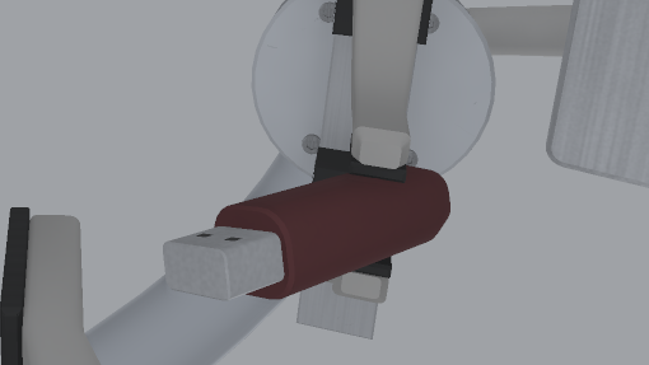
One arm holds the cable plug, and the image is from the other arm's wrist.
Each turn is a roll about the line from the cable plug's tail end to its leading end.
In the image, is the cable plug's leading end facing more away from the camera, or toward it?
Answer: Toward

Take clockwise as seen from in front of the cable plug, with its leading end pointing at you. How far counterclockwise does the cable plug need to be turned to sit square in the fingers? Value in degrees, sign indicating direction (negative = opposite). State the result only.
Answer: -17

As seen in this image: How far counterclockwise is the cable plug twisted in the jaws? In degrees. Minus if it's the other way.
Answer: 17

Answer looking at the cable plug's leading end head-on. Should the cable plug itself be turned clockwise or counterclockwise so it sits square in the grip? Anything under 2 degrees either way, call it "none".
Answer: Clockwise
